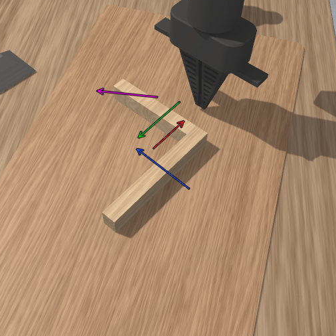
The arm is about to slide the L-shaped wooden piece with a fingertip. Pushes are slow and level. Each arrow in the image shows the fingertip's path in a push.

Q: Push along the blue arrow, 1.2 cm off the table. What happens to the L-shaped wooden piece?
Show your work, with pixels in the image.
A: The push goes from [188, 188] to [137, 149].
In the image, it goes mostly left.
The center of mass is at [155, 146].
The push's line passes below the center of mass.
Pushing left, below the center of mass, turns it clockwise.
Answer: It slides, and turns clockwise by about 15° (seen from above).
